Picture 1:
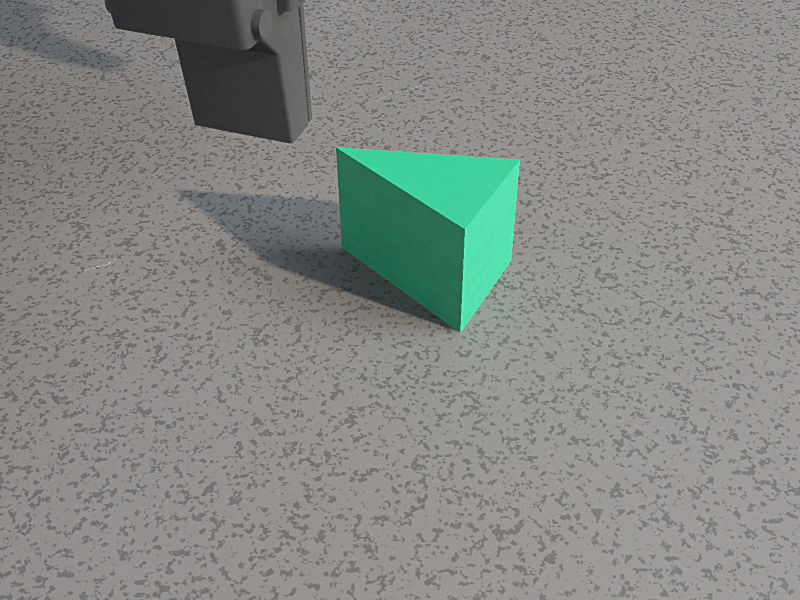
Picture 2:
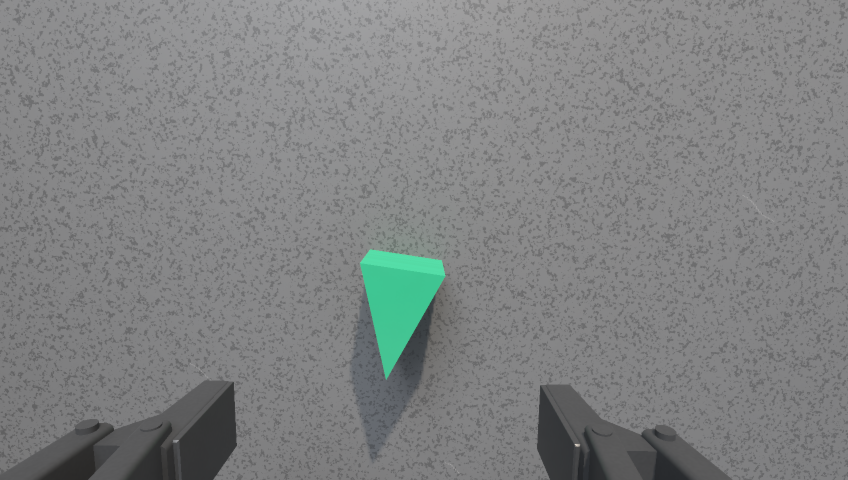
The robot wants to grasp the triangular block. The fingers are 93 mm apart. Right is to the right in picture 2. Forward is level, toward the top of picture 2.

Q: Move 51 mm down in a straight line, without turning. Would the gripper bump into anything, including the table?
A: No.
